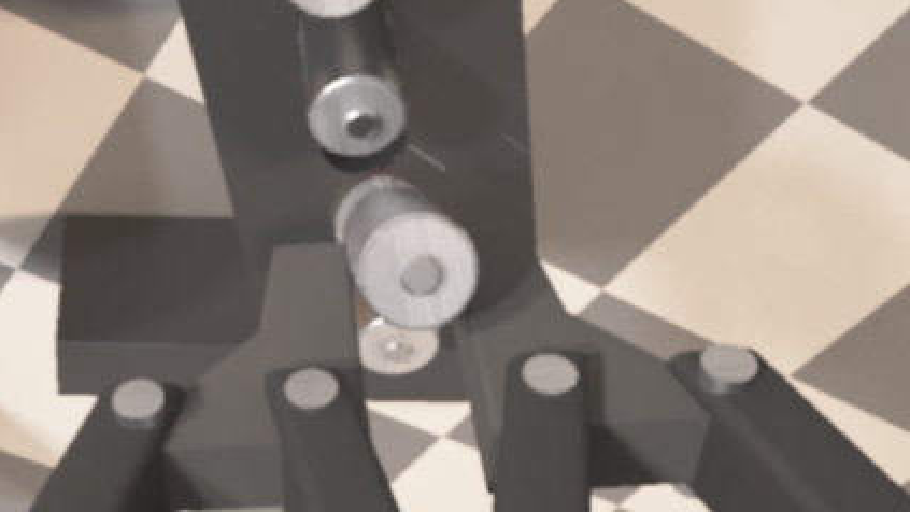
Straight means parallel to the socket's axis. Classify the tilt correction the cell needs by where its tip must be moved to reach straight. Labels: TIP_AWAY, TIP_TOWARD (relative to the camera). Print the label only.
TIP_TOWARD
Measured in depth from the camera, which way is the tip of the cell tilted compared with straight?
Away from the camera
